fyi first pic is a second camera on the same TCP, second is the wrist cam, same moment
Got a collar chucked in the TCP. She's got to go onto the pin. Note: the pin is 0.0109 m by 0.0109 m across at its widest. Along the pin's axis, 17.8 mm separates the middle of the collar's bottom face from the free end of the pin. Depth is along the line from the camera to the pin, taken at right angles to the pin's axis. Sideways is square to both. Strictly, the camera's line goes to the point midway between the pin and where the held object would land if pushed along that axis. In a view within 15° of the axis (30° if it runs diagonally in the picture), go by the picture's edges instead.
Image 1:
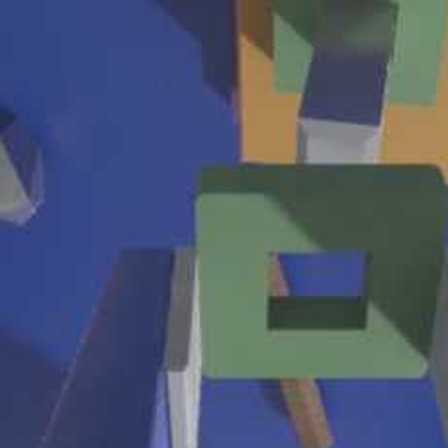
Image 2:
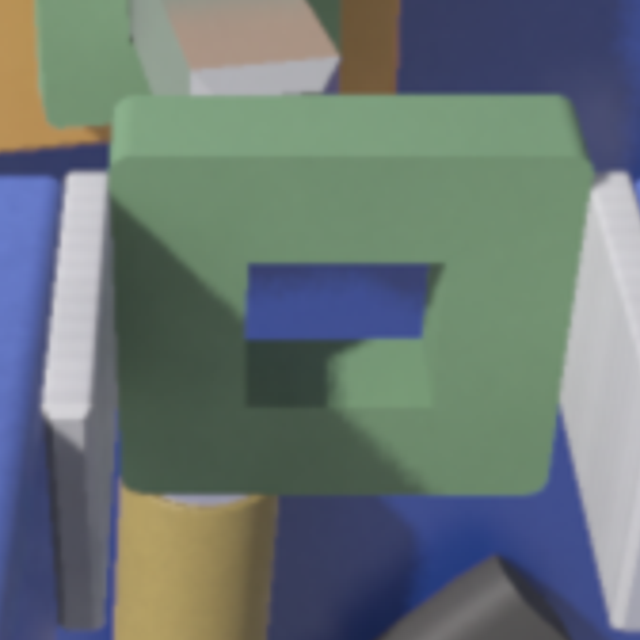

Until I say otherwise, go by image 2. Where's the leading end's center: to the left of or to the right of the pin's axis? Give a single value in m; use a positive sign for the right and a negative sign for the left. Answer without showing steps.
0.0002
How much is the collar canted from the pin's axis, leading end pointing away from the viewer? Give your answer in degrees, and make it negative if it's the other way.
-4
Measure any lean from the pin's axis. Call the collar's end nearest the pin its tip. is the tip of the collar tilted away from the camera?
no
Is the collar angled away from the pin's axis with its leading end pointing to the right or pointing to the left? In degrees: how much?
Right, 13°
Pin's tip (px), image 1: (334, 162)
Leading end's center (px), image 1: (315, 259)
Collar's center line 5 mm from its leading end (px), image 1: (318, 286)
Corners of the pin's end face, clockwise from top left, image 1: (307, 137), (365, 143), (361, 186), (305, 179)
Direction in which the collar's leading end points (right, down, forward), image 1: [0.00, -0.55, 0.83]
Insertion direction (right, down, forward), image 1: [0.19, -0.67, 0.72]
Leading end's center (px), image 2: (336, 270)
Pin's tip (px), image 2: (270, 142)
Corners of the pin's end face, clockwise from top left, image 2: (218, 100), (322, 90), (321, 183), (220, 193)
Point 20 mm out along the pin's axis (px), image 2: (341, 289)
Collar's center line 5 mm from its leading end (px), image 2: (341, 324)
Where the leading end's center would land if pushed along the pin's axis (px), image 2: (274, 141)
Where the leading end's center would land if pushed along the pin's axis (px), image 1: (333, 162)
